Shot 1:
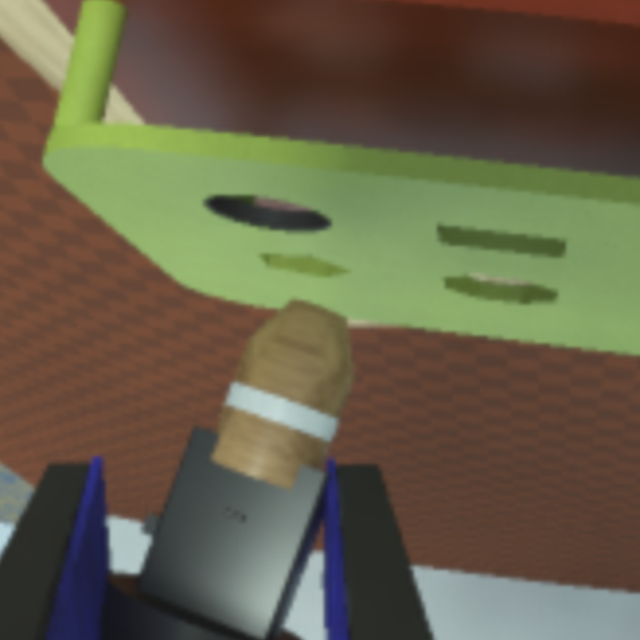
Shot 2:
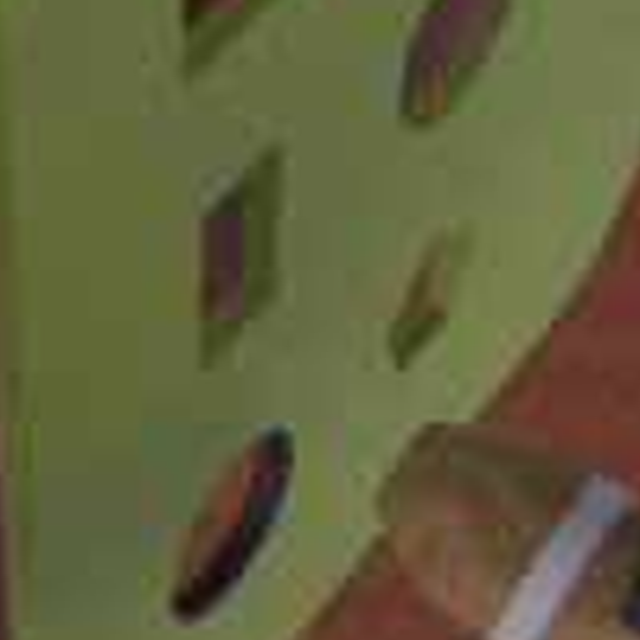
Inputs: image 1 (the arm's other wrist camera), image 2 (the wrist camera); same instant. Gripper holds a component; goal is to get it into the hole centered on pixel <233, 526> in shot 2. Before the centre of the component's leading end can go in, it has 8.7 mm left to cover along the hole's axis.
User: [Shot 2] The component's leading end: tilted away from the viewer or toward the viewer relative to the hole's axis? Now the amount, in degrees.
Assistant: Toward, 9.6°
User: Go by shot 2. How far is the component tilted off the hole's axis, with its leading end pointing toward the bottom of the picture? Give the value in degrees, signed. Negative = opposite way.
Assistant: -5.1
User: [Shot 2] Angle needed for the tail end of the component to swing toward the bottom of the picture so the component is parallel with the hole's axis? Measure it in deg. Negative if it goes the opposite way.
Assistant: -5.1
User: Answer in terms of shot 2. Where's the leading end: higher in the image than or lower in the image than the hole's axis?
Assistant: Higher
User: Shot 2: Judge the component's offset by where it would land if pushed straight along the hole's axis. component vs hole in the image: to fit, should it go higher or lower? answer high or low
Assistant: low
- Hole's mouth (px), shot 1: (267, 214)
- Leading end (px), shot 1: (319, 309)
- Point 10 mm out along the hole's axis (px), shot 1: (251, 301)
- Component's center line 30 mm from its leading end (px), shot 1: (228, 558)
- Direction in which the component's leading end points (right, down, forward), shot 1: [0.34, -0.92, 0.17]
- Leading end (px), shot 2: (401, 464)
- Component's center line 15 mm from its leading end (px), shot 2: (595, 592)
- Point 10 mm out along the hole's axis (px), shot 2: (360, 596)
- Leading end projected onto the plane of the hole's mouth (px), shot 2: (289, 405)
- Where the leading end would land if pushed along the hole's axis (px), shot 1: (331, 235)
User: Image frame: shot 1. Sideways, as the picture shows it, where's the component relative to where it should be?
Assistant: Too far right
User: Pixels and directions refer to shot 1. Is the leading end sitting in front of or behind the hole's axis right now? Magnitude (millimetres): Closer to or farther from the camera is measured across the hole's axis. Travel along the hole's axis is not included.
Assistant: Behind, 5 mm
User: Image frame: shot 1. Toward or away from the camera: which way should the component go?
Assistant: Toward the camera
